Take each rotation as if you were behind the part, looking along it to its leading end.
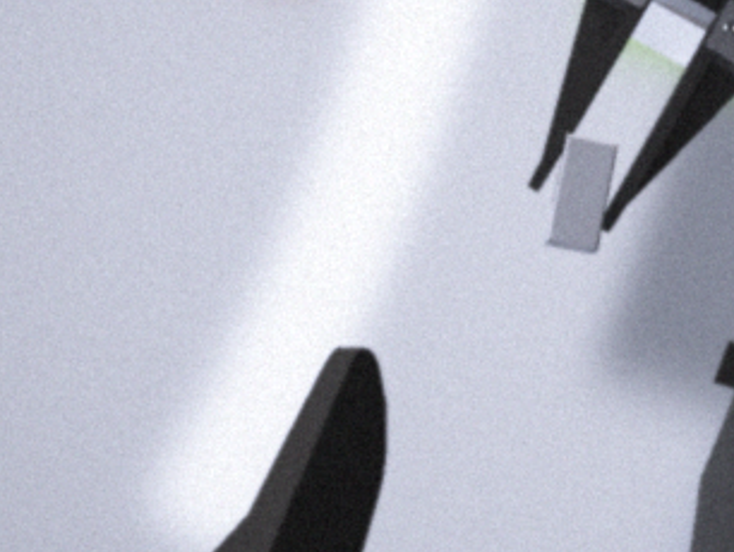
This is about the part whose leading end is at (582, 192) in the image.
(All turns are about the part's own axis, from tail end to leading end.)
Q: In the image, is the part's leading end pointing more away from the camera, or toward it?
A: toward

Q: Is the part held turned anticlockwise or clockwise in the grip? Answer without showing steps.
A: clockwise
